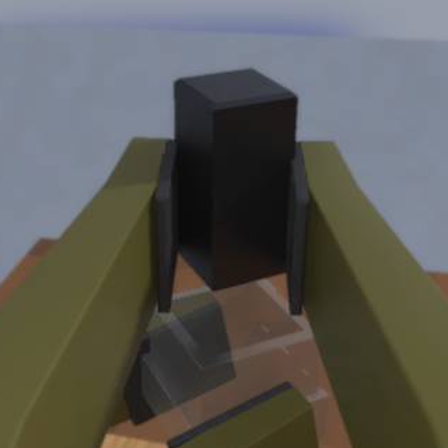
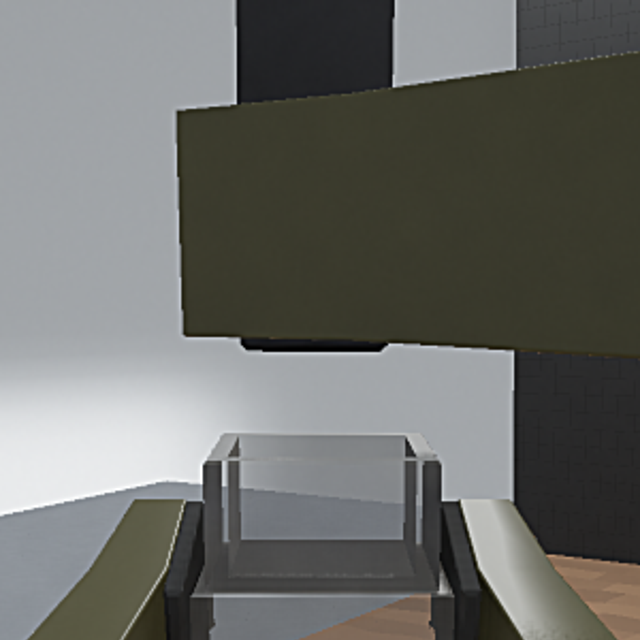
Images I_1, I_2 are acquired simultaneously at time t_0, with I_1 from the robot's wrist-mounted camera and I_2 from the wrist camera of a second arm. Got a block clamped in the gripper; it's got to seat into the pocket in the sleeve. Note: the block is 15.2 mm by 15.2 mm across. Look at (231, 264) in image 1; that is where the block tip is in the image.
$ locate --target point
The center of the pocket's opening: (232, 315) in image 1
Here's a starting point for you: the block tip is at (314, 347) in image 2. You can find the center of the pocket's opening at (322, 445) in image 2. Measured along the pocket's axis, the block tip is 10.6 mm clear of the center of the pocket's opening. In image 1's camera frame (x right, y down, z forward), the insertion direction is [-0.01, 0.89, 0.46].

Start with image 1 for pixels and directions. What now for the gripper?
It's lined up and straight, so guide it straight in.

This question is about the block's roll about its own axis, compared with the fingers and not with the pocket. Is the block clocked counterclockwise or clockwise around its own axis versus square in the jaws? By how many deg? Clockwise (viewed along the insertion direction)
counterclockwise, 27°

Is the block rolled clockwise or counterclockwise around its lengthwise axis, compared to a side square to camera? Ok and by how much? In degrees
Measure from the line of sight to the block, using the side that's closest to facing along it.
counterclockwise, 27°

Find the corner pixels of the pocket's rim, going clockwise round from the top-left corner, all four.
(164, 302), (253, 279), (304, 329), (207, 357)

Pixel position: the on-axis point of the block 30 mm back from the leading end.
(234, 109)

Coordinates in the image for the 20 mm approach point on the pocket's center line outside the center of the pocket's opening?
(234, 221)

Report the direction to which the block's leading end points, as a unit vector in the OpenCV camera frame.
[-0.01, 0.89, 0.46]

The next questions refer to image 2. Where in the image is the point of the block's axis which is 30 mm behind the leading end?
(315, 48)

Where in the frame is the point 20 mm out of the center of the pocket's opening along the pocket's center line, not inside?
(322, 257)

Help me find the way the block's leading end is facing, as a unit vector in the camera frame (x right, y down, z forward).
[-0.01, 0.96, 0.26]

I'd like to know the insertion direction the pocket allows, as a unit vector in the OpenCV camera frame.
[0.00, 0.97, 0.26]

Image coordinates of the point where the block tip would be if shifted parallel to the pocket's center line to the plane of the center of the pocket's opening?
(314, 445)

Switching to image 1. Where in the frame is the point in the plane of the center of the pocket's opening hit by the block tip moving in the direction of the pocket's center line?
(230, 313)

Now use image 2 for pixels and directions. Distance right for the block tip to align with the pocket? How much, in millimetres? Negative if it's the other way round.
1
